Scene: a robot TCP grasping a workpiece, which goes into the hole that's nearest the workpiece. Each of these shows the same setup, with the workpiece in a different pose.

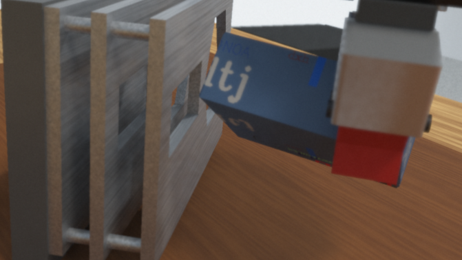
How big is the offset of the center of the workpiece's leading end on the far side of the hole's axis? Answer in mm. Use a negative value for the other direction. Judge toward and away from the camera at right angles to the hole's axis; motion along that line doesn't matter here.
-8.9

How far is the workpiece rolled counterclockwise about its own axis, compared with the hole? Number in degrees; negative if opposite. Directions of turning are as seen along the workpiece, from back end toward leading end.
-31

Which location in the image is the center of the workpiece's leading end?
(230, 89)

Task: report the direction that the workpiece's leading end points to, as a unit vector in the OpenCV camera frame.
[-0.90, -0.29, 0.32]

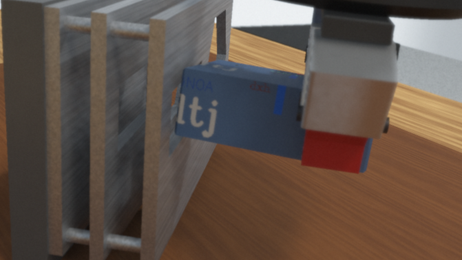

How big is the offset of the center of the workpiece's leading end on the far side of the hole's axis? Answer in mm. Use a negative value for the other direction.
-0.3

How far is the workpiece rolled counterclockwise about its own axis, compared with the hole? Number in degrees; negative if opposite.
-8

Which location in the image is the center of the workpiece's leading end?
(197, 93)

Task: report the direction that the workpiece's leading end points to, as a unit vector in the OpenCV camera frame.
[-0.97, -0.19, 0.18]

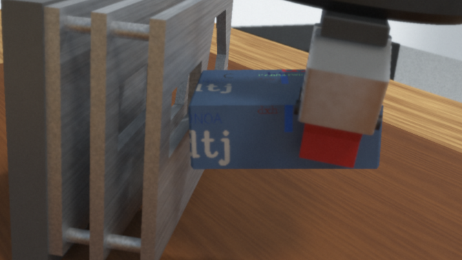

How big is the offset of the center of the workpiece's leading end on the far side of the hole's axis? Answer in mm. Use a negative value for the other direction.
+2.2

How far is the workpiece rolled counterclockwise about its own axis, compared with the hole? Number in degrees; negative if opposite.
0

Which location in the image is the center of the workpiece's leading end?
(196, 115)

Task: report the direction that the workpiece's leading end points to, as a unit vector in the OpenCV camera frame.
[-1.00, 0.00, 0.05]

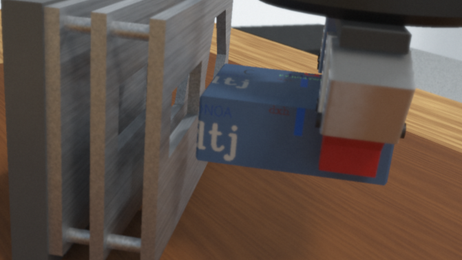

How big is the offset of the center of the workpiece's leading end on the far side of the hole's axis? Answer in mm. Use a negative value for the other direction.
+0.2

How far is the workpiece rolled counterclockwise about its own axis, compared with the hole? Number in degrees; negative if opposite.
0

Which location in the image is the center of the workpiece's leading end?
(210, 107)

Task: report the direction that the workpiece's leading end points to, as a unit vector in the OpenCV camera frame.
[-0.99, -0.13, 0.11]

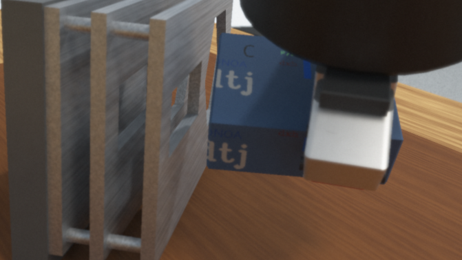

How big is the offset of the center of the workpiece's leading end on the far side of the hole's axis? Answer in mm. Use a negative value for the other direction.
-1.4

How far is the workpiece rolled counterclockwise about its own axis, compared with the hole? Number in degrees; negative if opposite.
+26

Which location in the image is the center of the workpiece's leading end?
(213, 97)

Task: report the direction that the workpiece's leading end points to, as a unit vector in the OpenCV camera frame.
[-1.00, -0.09, -0.01]

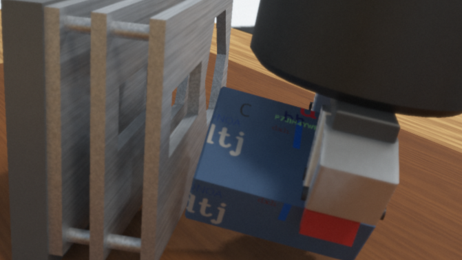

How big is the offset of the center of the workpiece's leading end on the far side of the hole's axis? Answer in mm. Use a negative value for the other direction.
+5.0

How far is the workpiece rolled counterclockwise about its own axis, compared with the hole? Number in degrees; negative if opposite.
+25

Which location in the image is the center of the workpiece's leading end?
(203, 148)

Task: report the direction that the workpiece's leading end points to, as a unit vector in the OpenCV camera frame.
[-0.96, -0.26, -0.01]

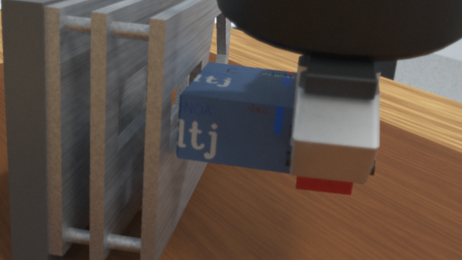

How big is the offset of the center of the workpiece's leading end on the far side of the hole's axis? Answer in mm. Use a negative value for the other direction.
-0.3

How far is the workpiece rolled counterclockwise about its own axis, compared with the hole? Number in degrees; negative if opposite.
0

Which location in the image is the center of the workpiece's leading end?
(192, 105)

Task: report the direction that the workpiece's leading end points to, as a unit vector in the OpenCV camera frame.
[-0.99, -0.13, 0.11]
